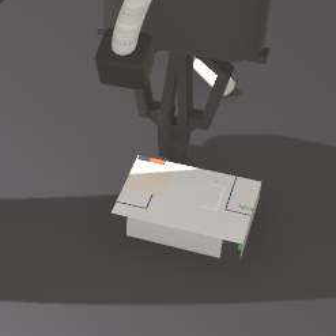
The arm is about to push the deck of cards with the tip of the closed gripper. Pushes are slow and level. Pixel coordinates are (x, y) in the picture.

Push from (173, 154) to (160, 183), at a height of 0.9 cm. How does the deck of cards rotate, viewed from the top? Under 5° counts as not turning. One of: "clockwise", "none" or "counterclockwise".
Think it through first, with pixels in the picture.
In the picture, it goes mostly down.
The center of mass is at (186, 206).
The push's line passes left of the center of mass.
Pushing down, left of the center of mass, turns it counterclockwise.
Answer: counterclockwise
